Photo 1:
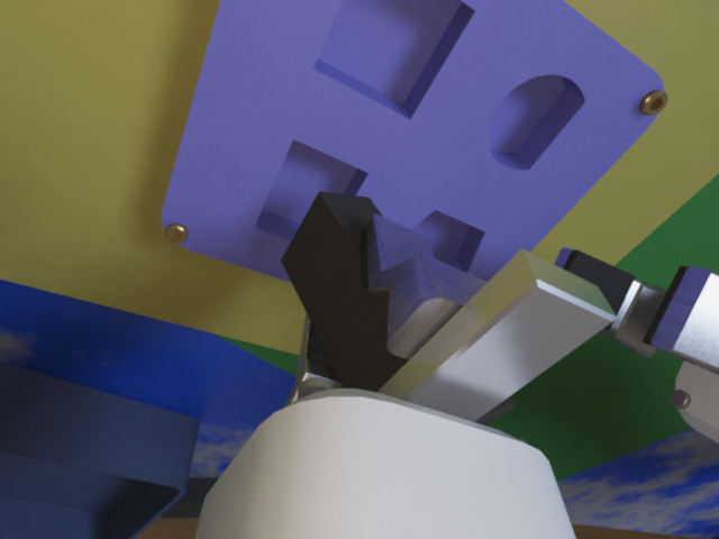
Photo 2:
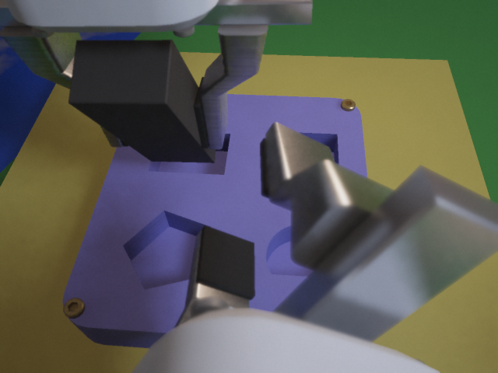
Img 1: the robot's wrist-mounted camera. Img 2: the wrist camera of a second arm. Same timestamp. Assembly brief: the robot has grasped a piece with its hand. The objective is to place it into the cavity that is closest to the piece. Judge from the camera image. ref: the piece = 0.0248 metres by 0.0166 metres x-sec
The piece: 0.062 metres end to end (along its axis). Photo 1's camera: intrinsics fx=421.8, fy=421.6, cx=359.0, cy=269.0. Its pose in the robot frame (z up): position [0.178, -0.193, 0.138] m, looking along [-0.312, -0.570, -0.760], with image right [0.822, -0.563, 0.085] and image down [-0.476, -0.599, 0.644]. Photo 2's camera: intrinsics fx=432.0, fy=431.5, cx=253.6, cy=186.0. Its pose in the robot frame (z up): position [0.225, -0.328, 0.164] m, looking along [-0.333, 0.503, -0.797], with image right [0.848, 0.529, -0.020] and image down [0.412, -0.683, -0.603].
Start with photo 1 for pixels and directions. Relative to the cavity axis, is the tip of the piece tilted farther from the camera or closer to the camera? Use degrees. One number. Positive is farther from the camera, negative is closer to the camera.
-15
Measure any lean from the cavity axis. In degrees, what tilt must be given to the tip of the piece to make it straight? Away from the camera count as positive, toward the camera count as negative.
+15°
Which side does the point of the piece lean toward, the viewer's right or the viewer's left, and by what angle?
The viewer's left, 23°
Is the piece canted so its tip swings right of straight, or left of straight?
Left
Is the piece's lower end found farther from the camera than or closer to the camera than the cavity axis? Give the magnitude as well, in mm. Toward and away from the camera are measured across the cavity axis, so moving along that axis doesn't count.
farther, 1.9 mm
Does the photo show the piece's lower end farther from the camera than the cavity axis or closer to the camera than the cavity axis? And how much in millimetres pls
farther, 1.9 mm
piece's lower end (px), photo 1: (323, 228)
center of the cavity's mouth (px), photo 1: (309, 201)
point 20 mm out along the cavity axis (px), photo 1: (308, 242)
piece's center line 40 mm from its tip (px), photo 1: (397, 351)
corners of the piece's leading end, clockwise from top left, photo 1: (318, 190), (368, 196), (328, 259), (280, 259)
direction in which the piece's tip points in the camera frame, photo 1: [-0.46, -0.74, 0.49]
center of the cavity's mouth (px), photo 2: (190, 151)
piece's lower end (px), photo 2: (184, 141)
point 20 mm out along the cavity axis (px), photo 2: (183, 116)
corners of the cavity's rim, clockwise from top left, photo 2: (159, 130), (230, 133), (224, 174), (148, 171)
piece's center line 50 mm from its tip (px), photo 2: (137, 90)
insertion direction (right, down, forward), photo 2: [0.02, 0.60, 0.80]
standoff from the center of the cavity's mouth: 10.9 mm
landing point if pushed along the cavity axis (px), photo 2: (188, 159)
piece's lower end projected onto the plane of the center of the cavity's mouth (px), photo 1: (323, 207)
